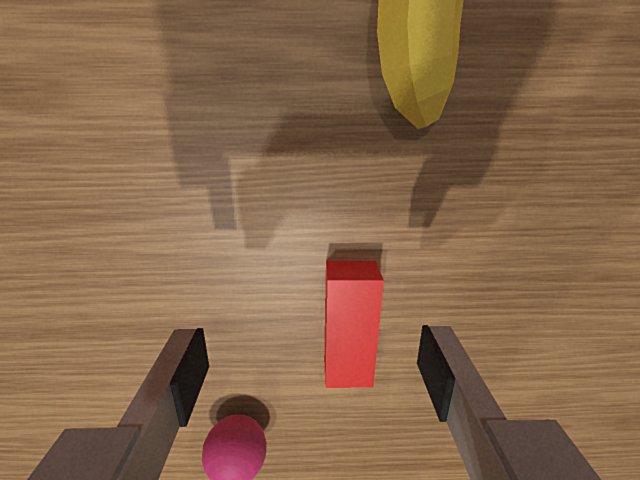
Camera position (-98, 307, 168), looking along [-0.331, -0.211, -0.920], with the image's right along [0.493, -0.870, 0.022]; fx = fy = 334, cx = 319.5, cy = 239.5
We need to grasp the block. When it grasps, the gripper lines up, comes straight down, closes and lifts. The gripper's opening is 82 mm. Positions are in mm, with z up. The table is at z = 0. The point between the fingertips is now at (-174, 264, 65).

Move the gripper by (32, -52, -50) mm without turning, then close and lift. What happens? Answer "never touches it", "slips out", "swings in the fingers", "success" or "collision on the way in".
collision on the way in

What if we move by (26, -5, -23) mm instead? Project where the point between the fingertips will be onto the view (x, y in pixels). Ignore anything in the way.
(352, 270)

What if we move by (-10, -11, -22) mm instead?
(323, 337)

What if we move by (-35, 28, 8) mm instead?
(203, 396)
